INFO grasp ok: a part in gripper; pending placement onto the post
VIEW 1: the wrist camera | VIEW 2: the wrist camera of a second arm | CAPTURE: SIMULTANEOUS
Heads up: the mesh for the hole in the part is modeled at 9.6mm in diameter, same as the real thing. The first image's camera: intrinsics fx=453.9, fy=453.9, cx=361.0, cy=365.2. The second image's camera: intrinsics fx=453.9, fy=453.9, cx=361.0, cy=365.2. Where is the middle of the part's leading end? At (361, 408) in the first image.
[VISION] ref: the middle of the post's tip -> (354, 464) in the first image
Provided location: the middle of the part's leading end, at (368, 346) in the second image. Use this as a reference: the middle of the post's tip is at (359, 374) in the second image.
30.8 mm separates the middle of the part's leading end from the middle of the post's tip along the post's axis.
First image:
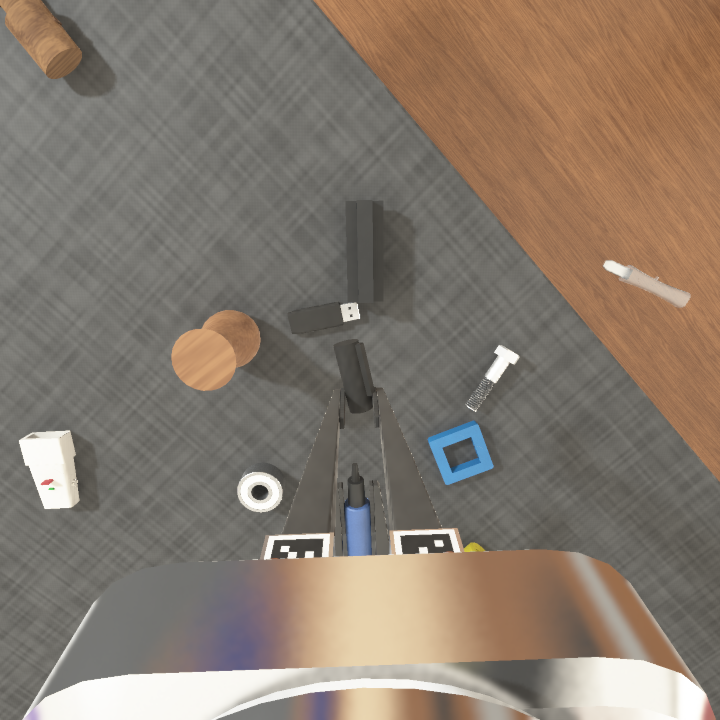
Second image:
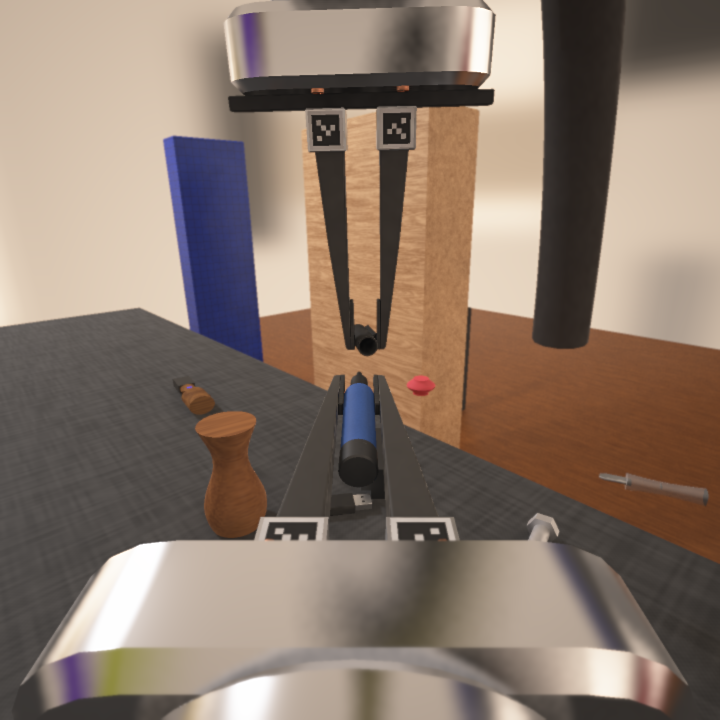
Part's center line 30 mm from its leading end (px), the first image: (346, 346)
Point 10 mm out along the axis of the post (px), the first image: (353, 446)
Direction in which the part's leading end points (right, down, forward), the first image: [0.23, 0.94, 0.24]
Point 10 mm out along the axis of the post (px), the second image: (359, 365)
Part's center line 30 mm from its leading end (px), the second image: (358, 333)
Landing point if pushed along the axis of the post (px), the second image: (368, 370)
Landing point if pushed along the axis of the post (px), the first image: (364, 466)
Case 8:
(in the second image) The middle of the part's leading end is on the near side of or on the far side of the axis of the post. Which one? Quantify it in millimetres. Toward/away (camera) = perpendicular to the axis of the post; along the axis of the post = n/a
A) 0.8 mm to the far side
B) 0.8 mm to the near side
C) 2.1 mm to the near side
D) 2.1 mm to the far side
C
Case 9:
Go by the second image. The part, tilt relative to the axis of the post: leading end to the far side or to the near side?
Near side
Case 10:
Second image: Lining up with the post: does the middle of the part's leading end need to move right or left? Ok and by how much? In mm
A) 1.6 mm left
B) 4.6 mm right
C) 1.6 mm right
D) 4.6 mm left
D
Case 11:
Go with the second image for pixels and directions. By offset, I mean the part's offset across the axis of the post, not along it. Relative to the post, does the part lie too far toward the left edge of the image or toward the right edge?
It lies too far toward the right edge.
